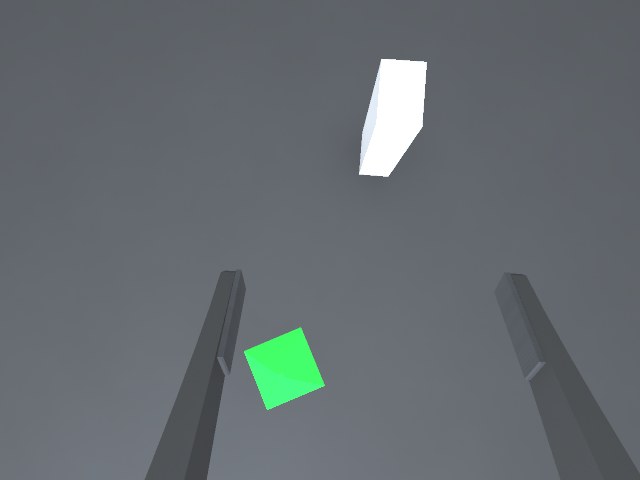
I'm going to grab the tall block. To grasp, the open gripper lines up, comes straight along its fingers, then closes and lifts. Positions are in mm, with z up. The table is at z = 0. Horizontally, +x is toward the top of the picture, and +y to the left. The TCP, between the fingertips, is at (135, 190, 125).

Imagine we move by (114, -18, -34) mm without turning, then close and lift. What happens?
It's held firmly, and lifts cleanly.
